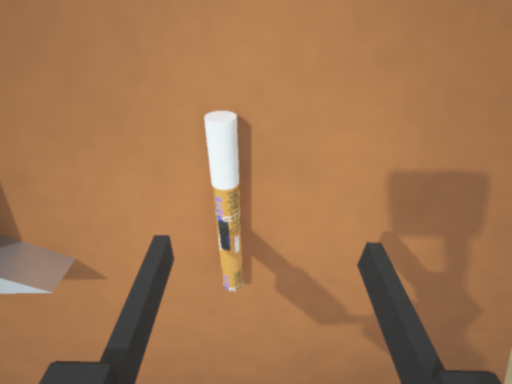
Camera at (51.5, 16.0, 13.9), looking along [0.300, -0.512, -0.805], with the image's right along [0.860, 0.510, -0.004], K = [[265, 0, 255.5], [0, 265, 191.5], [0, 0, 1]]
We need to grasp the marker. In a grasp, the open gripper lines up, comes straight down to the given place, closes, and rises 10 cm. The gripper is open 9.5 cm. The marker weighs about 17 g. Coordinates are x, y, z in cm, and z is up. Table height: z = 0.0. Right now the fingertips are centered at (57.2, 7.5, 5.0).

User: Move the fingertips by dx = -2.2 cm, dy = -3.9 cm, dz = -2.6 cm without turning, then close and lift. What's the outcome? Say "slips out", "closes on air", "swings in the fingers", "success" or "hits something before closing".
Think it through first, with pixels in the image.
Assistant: Open fingertips: (127, 239) and (278, 244)
Their height above the table: 2.3 cm
Way in: clear.
Between the pads: nothing. They close 0.7 cm short of it.
Answer: closes on air

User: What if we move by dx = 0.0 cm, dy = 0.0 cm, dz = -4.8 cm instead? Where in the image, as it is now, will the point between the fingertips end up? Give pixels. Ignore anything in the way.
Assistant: (265, 193)

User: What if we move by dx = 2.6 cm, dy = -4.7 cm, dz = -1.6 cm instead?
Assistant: (262, 287)

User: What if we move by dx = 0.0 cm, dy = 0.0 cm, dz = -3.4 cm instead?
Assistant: (265, 207)

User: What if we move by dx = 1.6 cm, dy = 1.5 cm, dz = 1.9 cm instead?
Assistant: (317, 278)

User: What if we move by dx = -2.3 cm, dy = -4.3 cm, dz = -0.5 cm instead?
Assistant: (193, 273)

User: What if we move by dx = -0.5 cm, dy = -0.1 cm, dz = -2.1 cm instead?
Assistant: (257, 219)

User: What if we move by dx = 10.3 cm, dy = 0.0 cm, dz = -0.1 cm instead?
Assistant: (408, 307)

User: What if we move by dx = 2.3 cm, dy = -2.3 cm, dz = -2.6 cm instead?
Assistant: (277, 251)
